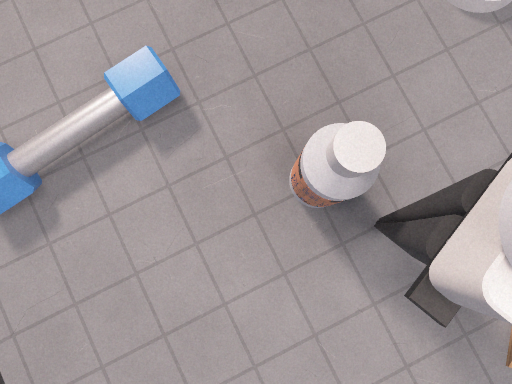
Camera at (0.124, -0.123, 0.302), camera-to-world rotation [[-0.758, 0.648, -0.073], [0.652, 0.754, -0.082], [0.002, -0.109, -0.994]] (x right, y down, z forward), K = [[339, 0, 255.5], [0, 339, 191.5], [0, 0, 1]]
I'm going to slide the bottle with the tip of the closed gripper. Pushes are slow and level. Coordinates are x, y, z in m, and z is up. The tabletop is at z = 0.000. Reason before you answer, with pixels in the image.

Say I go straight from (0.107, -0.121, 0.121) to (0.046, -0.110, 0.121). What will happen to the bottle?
Center of mass: (329, 170)
Path: (281, 211) to (380, 152)
The push is 0.121 m up, and the edge of the base is 0.025 m past the center of mass.
Tipping takes table friction over about 0.2, and most tables have more.
Answer: It starts to tip over.
